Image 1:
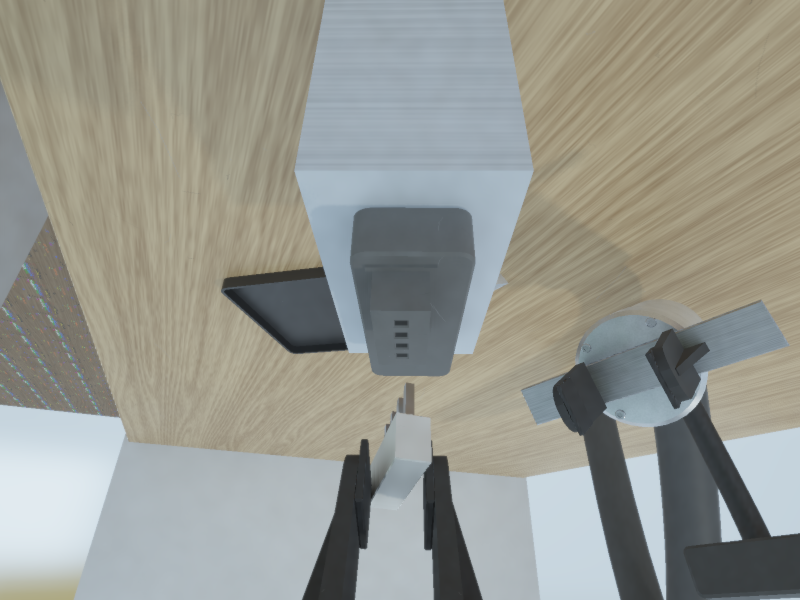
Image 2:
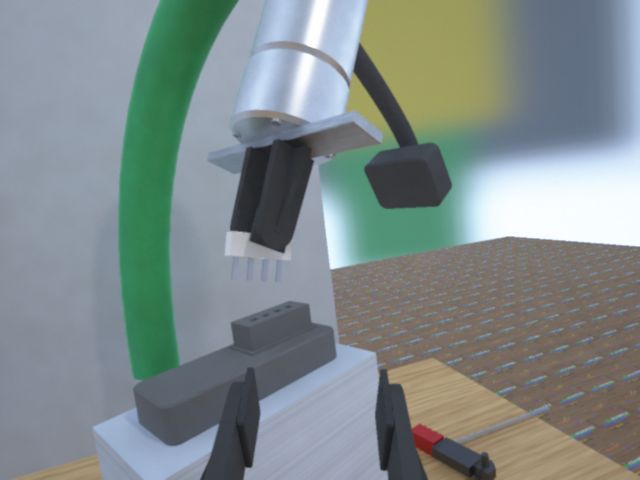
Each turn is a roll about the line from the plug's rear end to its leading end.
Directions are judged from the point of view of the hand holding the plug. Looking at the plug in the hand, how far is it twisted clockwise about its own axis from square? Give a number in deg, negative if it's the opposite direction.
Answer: 15
